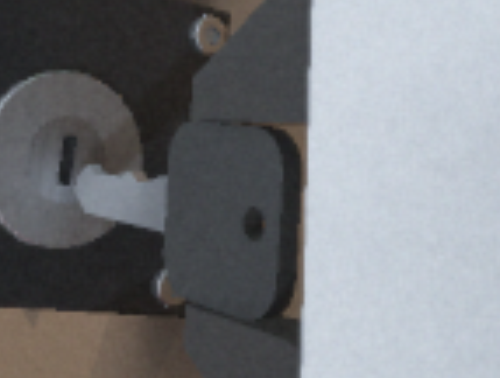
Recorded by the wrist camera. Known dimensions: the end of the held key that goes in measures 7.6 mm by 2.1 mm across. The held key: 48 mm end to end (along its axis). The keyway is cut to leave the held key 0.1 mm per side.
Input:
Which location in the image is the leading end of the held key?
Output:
[81, 185]
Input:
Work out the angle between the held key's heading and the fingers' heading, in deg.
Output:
3 degrees
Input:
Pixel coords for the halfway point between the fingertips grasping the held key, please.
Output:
[203, 211]
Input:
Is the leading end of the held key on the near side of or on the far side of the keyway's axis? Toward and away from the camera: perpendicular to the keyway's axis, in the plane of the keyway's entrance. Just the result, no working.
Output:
far side
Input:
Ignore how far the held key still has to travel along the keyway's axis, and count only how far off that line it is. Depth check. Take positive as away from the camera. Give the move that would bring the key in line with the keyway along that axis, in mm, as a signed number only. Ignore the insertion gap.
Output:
-2
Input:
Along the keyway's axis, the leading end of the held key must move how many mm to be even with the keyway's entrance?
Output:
1 mm
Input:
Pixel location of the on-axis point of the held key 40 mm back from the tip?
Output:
[244, 219]
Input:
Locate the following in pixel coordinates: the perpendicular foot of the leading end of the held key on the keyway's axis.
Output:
[70, 160]
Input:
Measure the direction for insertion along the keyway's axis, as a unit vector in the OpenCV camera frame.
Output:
[-0.59, -0.01, 0.80]
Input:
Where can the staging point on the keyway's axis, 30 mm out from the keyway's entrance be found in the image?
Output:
[172, 169]
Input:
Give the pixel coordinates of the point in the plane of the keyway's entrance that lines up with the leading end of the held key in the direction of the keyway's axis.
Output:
[78, 184]
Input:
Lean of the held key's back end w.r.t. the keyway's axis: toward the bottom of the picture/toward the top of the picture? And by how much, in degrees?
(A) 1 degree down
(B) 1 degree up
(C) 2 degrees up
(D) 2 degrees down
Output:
D
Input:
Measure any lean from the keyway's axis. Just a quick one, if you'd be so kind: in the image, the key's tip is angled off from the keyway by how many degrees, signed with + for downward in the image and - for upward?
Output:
-2°
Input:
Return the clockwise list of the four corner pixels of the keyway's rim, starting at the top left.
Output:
[64, 133], [77, 136], [69, 185], [56, 183]
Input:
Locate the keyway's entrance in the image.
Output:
[67, 159]
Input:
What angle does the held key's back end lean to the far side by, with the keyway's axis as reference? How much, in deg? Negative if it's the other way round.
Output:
+2
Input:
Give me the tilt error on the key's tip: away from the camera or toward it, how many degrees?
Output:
Toward the camera, 2°
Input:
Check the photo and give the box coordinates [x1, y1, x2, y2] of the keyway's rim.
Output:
[56, 133, 77, 185]
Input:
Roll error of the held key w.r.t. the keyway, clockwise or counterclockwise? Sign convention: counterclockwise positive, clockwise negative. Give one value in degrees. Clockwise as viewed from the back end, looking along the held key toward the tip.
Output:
+8
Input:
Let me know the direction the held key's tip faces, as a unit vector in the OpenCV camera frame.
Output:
[-0.62, -0.05, 0.78]
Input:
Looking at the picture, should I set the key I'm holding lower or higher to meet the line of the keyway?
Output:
higher
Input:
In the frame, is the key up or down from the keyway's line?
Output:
It's down from the line in the frame.
